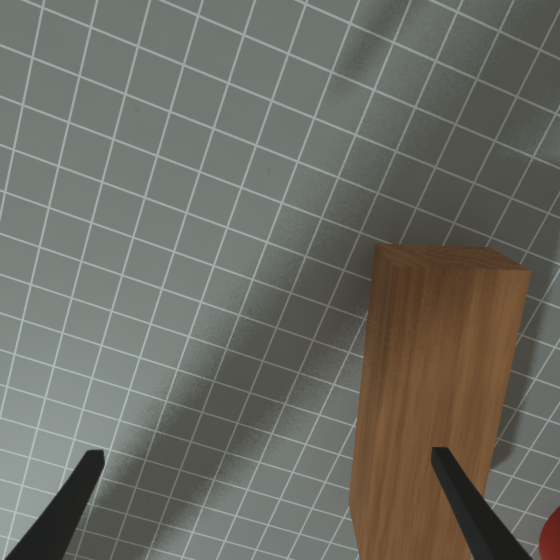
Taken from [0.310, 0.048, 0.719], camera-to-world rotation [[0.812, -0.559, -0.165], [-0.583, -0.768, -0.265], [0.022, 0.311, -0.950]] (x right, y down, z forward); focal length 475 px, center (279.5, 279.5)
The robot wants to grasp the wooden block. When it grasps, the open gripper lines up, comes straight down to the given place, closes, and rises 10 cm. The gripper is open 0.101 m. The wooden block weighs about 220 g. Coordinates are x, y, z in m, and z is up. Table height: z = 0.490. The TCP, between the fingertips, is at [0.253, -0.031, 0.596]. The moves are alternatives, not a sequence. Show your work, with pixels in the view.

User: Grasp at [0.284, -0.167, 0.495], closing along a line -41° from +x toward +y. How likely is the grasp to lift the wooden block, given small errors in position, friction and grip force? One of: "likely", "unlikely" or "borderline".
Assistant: Open fingertips: [365, 464] and [537, 475]
Their height above the table: 0.005 m
Way in: a finger hits the wooden block at [371, 515].
Answer: unlikely

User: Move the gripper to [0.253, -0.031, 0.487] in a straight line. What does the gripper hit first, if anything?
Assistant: Path of the gripper's tip: [269, 455] to [269, 318]
Height above the table: 0.106 m to -0.003 m
After 0.067 m, a finger hits the wooden block at [391, 349].
Answer: The wooden block

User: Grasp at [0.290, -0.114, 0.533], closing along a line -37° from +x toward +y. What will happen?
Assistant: Open fingertips: [331, 444] and [544, 446]
Their height above the table: 0.043 m
Way in: clear.
Between the pads: nothing. They close 0.003 m short of it.
Answer: The fingers miss it, and close on air.

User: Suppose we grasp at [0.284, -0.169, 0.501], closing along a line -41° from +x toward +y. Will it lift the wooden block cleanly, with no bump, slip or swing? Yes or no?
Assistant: Open fingertips: [369, 473] and [544, 484]
Their height above the table: 0.011 m
Way in: a finger hits the wooden block at [373, 517].
Answer: No
